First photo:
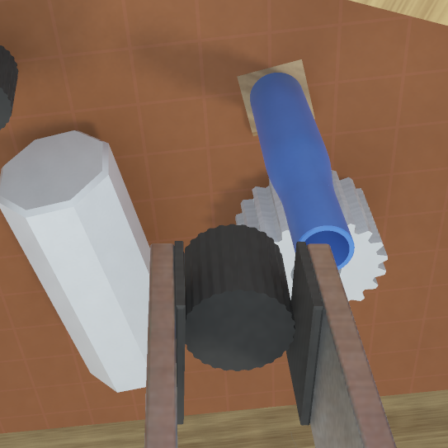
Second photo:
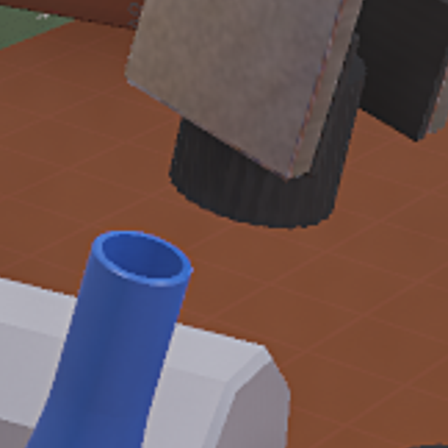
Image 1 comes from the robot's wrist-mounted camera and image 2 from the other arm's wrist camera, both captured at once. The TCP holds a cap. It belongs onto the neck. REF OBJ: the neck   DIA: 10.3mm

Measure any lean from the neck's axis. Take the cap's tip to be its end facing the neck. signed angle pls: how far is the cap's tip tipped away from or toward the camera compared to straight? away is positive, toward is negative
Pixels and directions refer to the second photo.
-3°
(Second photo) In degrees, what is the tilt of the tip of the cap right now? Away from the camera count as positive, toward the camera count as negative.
-3°
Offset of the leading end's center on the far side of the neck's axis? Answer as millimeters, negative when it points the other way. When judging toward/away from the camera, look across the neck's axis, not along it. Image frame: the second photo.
14
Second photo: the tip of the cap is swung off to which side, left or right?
right
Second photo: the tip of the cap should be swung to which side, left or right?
left
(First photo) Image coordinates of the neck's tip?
[325, 250]
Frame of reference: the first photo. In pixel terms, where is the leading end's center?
[231, 264]
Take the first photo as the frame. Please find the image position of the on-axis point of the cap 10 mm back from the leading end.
[235, 306]
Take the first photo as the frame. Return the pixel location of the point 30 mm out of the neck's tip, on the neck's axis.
[365, 377]
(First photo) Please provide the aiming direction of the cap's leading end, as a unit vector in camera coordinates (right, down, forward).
[0.02, -0.52, 0.86]
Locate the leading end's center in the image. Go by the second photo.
[251, 190]
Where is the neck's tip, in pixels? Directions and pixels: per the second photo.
[142, 256]
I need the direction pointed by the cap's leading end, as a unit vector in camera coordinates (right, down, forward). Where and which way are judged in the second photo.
[-0.20, 0.92, 0.35]
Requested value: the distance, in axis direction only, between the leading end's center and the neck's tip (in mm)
4
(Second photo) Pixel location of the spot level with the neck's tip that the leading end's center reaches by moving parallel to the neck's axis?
[242, 220]
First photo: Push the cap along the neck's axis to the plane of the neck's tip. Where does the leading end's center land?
[229, 251]
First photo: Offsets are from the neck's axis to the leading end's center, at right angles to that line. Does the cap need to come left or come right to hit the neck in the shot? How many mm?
Right, 16 mm
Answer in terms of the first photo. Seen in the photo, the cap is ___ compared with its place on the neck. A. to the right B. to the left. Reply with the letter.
B
